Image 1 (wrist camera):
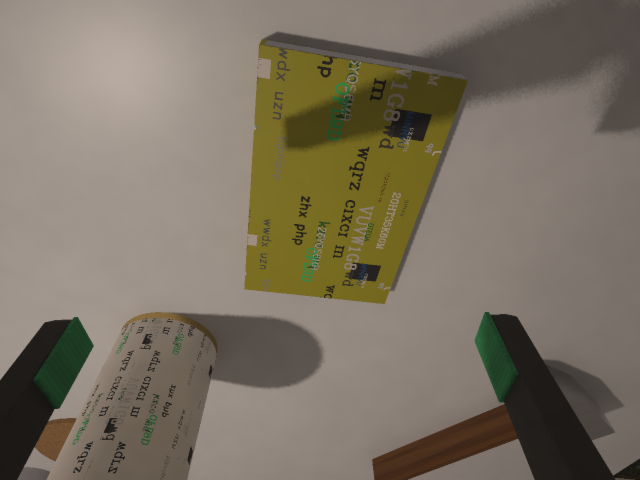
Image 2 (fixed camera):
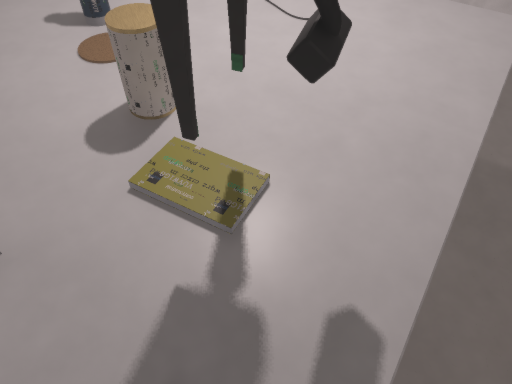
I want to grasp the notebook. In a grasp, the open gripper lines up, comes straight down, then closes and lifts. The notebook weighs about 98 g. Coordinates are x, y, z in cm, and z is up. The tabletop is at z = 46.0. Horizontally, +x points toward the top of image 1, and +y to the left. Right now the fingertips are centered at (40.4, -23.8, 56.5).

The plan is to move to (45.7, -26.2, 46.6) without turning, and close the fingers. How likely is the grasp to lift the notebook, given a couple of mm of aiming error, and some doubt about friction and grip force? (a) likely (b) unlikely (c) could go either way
b

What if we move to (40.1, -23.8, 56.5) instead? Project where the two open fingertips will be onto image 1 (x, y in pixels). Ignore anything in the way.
(89, 336) and (476, 331)

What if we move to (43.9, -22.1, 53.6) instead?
(27, 164) and (414, 160)

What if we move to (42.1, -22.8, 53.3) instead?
(81, 211) and (424, 207)

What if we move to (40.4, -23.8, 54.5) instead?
(116, 280) and (457, 276)

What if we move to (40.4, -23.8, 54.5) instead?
(116, 281) and (457, 276)
